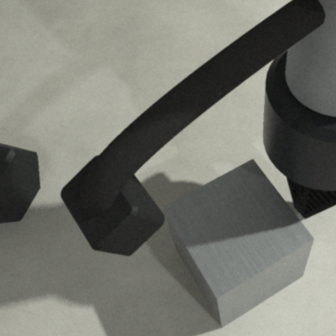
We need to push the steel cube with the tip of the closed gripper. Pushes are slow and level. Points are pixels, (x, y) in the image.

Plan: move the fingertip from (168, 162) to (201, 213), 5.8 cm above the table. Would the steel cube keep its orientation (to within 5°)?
No
